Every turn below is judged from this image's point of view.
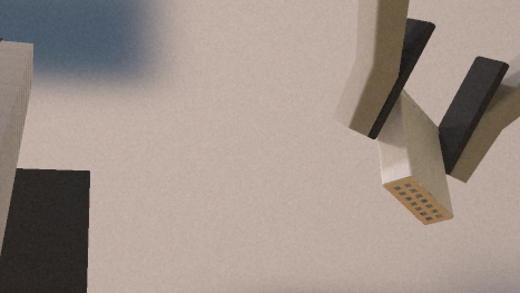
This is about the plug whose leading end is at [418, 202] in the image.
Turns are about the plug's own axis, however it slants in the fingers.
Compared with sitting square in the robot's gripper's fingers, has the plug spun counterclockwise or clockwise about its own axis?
clockwise
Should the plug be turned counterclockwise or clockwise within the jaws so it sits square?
counterclockwise
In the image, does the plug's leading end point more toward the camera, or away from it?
toward
